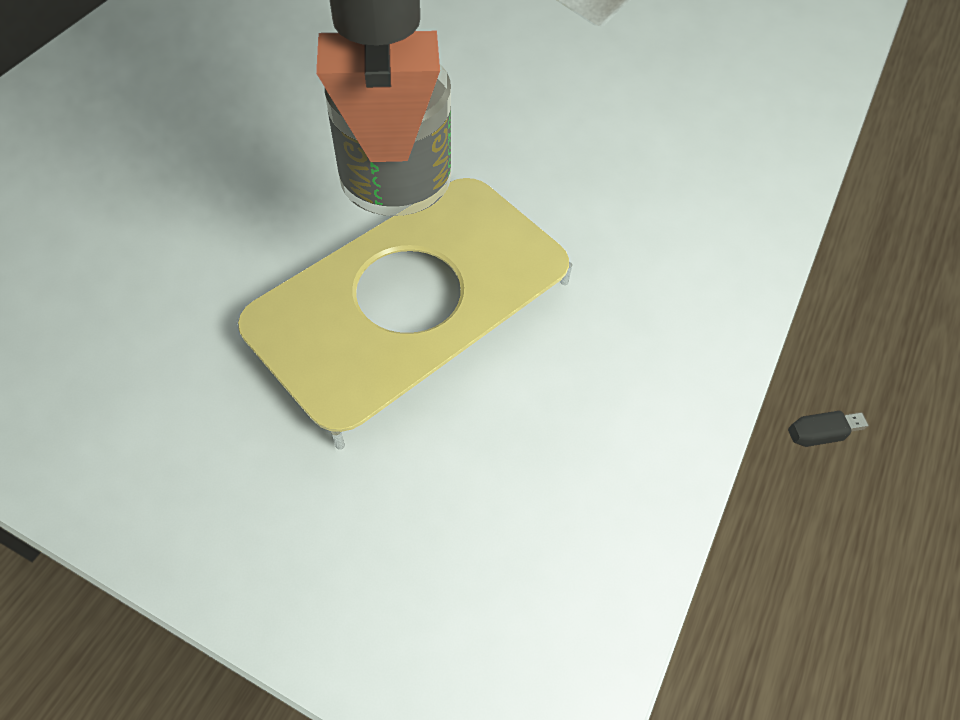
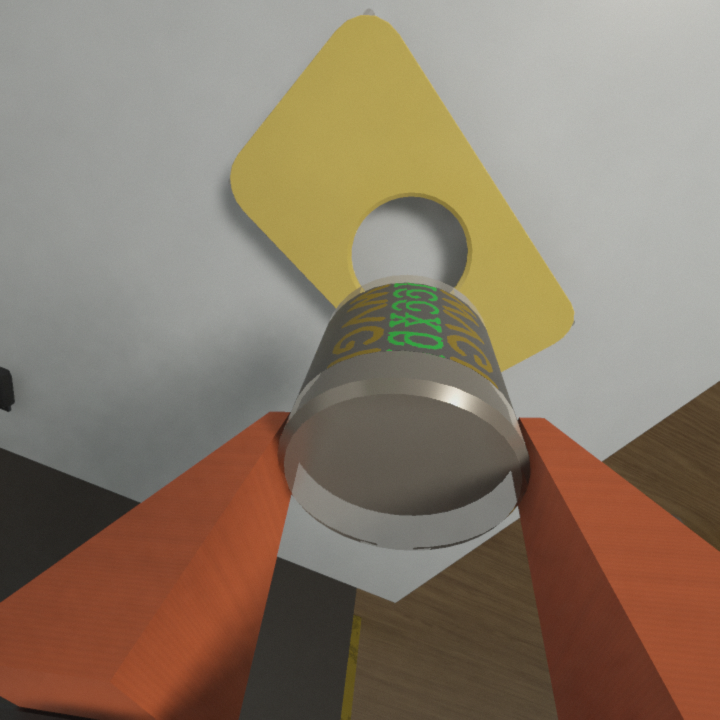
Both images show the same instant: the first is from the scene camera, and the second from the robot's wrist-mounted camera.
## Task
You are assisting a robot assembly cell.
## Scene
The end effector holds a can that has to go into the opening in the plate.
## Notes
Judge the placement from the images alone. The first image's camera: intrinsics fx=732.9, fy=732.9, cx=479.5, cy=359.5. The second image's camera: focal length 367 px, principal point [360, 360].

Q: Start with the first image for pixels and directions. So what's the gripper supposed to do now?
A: It's lined up and straight, so guide it straight in.
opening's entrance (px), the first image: [408, 287]
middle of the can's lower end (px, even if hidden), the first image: [395, 177]
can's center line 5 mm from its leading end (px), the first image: [395, 170]
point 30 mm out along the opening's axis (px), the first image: [405, 253]
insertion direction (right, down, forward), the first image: [-0.04, 0.53, 0.85]
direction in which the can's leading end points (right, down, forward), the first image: [-0.04, 0.53, 0.85]
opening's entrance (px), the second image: [408, 259]
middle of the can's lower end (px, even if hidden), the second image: [404, 349]
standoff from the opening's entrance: 85.5 mm
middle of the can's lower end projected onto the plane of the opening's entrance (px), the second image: [408, 263]
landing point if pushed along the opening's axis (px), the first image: [404, 287]
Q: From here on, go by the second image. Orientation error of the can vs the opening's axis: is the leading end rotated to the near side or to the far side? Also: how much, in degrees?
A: 0 degrees
